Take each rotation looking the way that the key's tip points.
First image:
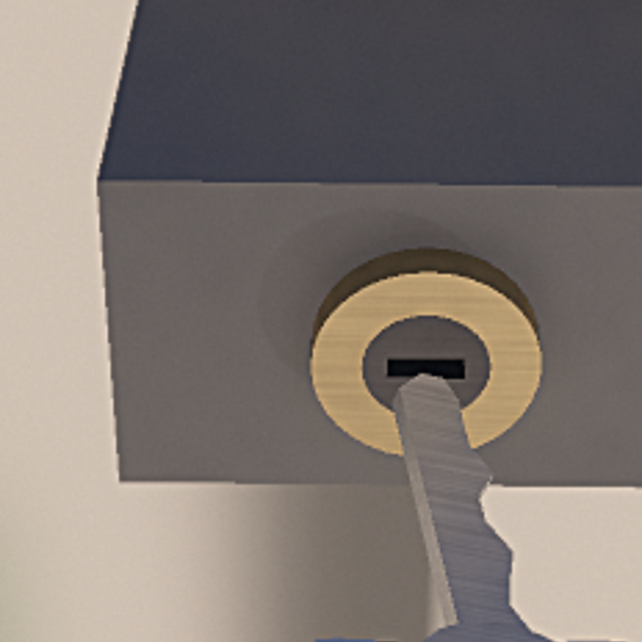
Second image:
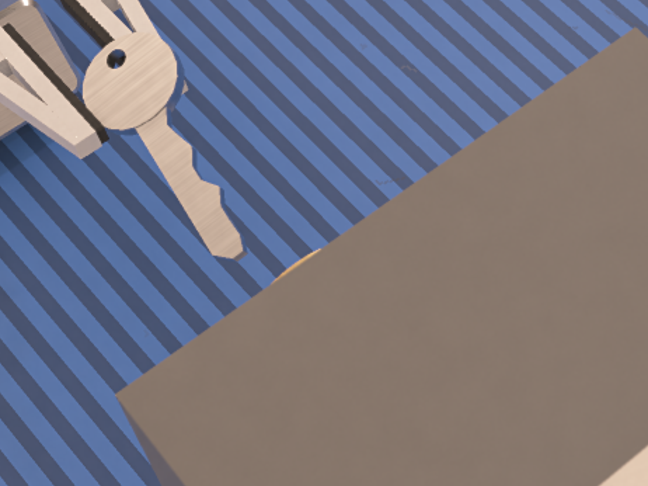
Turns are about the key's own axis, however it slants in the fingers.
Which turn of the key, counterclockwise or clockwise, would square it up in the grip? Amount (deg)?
20 deg counterclockwise
